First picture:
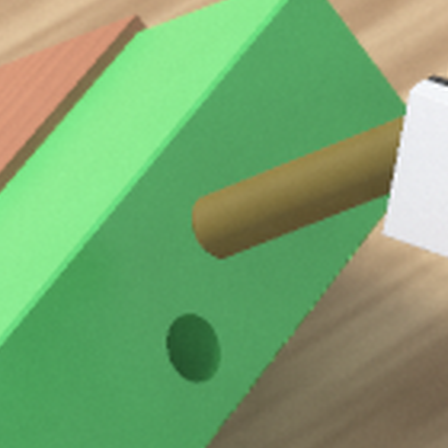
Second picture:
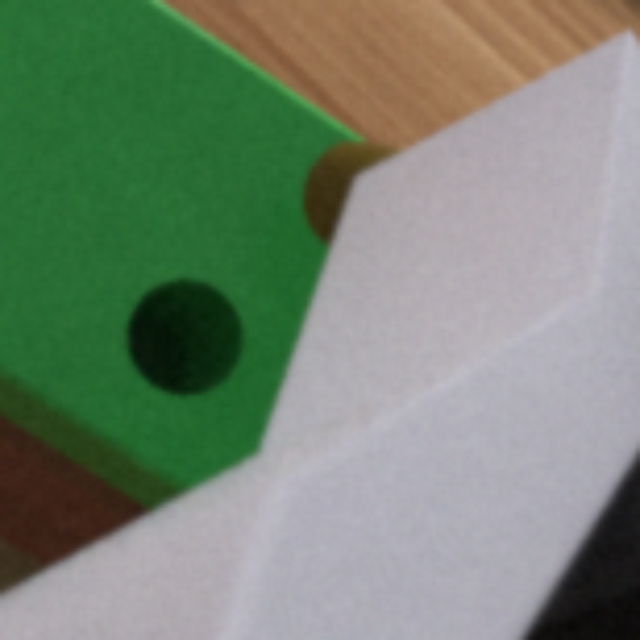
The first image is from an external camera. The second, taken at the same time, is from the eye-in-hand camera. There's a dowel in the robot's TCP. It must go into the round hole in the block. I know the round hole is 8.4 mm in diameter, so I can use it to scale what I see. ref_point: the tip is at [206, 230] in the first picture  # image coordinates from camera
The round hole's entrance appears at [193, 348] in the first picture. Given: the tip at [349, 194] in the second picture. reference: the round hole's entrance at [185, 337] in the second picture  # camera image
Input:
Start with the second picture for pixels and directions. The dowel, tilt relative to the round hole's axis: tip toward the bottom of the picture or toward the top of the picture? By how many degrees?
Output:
Up, 14°
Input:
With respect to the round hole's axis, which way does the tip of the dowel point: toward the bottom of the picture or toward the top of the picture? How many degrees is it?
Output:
Up, 14°
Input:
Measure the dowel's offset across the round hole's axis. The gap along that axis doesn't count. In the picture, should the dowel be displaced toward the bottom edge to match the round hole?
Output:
Yes
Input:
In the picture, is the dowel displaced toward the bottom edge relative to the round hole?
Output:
No
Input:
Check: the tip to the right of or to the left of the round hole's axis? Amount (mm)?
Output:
Right, 9.5 mm
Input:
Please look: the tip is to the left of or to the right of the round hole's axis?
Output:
Right
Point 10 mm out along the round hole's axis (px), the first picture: [248, 332]
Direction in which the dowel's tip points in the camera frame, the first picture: [-0.79, 0.35, 0.50]
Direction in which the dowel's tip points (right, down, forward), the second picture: [-0.45, -0.17, 0.88]
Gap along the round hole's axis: 11.2 mm
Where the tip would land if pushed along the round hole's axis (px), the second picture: [316, 215]
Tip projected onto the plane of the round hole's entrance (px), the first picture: [144, 250]
